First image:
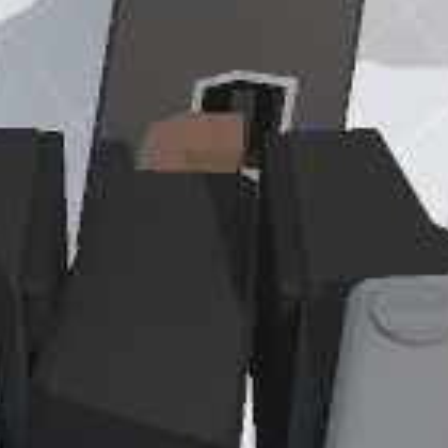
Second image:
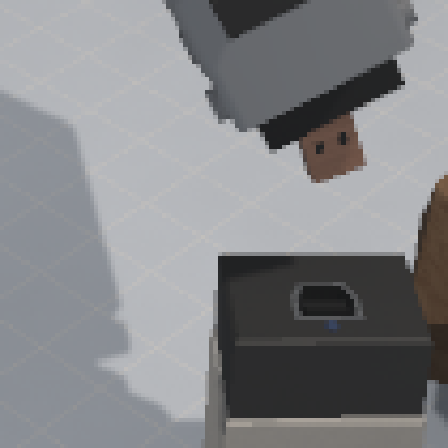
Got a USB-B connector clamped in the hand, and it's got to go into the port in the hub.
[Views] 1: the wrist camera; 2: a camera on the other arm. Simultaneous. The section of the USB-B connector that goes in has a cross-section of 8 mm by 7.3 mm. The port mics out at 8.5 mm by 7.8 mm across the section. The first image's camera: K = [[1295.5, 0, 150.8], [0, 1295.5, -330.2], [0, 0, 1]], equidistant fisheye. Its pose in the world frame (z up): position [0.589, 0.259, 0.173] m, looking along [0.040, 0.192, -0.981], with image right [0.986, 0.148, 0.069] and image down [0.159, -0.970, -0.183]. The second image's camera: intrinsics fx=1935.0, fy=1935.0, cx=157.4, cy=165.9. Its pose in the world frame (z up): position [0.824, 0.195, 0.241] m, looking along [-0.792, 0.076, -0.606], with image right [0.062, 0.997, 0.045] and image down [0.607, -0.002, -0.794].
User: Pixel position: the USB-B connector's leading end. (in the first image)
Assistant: (196, 155)

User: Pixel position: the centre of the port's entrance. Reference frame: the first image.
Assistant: (239, 124)

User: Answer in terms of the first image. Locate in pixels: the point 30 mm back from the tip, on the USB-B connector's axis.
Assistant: (147, 387)

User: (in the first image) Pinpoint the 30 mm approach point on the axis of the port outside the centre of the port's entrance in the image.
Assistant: (248, 184)

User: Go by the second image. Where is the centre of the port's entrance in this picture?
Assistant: (325, 300)

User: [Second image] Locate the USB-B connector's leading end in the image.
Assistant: (333, 165)

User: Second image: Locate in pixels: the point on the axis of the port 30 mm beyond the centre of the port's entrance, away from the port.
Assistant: (342, 126)

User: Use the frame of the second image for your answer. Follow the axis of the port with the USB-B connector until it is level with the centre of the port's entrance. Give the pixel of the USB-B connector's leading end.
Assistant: (322, 286)

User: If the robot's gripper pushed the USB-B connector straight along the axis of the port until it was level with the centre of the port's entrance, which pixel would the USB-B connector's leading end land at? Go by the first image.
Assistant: (199, 117)

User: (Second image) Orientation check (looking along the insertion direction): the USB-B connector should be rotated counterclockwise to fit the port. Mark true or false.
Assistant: False

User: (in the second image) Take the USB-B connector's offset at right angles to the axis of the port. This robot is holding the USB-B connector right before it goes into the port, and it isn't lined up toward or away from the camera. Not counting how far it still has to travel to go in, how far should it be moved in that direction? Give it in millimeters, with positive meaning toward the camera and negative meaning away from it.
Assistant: +3.8 mm

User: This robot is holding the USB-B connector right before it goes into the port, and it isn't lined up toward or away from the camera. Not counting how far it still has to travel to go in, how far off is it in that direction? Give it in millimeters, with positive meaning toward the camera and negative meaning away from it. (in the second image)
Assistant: -3.8 mm

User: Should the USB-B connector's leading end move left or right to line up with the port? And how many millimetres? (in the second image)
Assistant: Right, 0.7 mm

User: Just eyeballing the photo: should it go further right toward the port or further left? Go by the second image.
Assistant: It should go further right.

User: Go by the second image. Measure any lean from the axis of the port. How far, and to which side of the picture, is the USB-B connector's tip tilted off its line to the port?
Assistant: 19° to the right

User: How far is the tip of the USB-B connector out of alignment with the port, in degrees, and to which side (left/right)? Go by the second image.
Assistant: 19 degrees, right

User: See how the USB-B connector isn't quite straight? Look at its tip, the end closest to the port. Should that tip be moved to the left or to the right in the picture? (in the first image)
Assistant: Left
